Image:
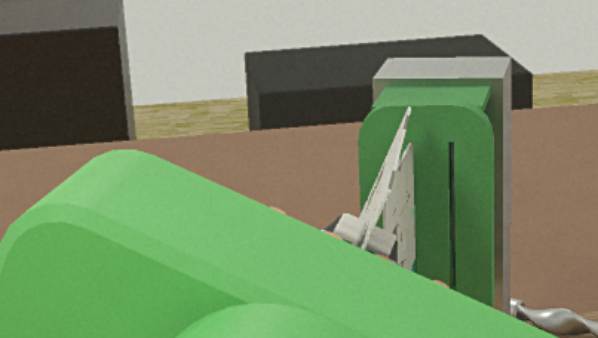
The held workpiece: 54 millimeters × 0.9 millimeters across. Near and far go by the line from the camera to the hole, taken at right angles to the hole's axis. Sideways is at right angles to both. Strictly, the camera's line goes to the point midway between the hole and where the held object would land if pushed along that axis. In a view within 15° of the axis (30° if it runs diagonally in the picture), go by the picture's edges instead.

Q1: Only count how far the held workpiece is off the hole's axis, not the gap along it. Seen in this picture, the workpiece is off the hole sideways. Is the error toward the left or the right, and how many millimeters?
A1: Toward the left, 26.9 mm
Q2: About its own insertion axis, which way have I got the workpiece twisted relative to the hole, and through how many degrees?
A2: Clockwise, through 25 degrees.
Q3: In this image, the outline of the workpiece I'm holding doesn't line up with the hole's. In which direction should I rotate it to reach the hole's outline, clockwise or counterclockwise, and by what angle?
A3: Counterclockwise, 25°.
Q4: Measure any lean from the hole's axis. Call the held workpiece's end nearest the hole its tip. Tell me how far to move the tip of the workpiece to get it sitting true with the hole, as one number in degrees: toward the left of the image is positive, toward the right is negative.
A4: -4°
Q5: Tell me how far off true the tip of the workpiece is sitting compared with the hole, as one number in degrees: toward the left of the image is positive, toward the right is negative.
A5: 4°
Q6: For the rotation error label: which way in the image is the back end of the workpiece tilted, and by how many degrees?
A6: Right, 4°
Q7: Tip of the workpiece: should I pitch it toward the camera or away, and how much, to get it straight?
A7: Toward, 2°
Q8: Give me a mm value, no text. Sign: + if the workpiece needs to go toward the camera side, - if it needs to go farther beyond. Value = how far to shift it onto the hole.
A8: -6.4
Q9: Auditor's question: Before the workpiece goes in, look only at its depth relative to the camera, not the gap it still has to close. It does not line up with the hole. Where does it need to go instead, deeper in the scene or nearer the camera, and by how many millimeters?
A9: Deeper in the scene, 6.4 mm
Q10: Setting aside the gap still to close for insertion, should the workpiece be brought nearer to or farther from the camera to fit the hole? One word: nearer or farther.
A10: farther
